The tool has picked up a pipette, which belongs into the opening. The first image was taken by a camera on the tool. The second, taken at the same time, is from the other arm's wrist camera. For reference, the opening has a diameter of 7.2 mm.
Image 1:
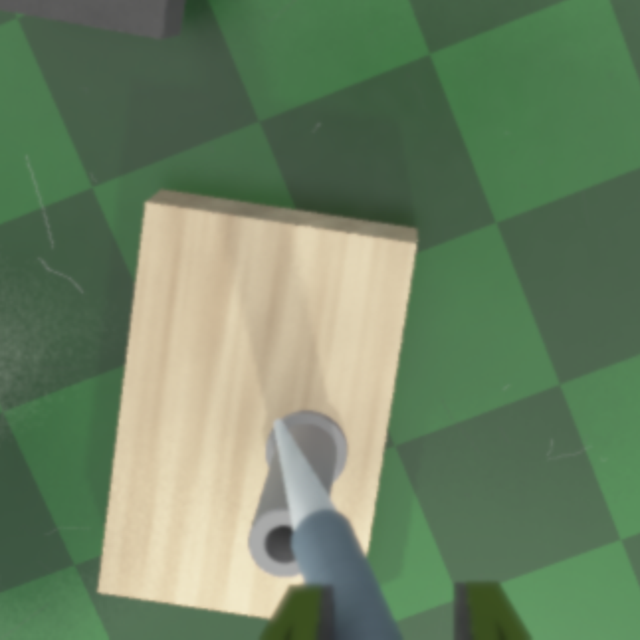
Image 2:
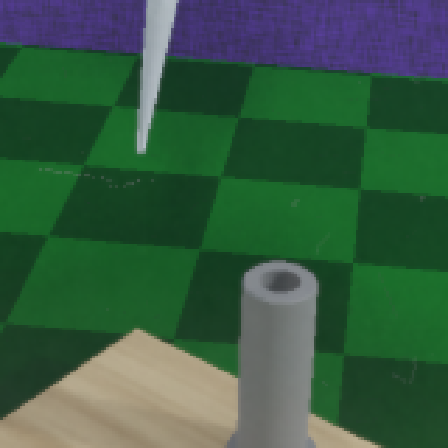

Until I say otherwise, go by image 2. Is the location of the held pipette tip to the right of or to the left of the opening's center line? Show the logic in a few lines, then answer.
Tip at [140, 151], opening at [279, 281]
Gap along the axis ≈ 16.2 mm
Pushed straight in, it lands at [141, 232]
Its miss has a component of 139.8 px to the left
Scale that way ≈ 5.73 px/mm
Offset = 139.8 / 5.73 = 24.4 mm
Final answer: Left
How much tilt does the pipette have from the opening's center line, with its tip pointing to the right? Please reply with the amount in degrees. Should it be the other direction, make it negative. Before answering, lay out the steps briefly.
Tip at [140, 151]
20 mm back along its center line: [156, 38]
If it were straight, that would be at [138, 45]
The difference has a component of 16.1 px to the right
At about 6.0 px/mm, that's 16.1 / 6.0 = 2.7 mm
Its rear end leans asin(2.7 / 20) = 8° that way, so its tip points to the left
Final answer: -8
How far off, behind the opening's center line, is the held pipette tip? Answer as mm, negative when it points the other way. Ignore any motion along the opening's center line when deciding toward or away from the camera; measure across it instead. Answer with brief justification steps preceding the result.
Image 2: tip at [140, 151], opening at [279, 281]
Image 1: tip at [278, 423], opening at [284, 544]
Let g be the gap along the axis, d the offset away from image 2's camera, and s the offset to the right in image 2
s ≈ -24.4 mm
In image 2 it looks 21.1 mm out along the axis: 0.84 g + 0.54 d + 0.04 s = 21.1
In image 1 it looks -17.0 mm out along the axis: 0.48 g - 0.6 d + 0.64 s = -17.0
Solving: g = 16.4 mm, d = 15.4 mm
Final answer: 15.4
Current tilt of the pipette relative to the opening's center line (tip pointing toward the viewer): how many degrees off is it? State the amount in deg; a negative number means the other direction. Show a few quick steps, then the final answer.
If it were straight, the pipette would be seen about 62° from end-on
It's seen about 76° from end-on
Its rear end leans 76 - 62 = 14° away from the viewer, so its tip points toward the viewer
Final answer: 14
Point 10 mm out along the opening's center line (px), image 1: [277, 574]
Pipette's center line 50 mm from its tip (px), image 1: [344, 592]
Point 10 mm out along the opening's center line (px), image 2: [282, 230]
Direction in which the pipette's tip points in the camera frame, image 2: [-0.17, 0.95, 0.26]
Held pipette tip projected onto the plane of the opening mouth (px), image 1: [289, 385]
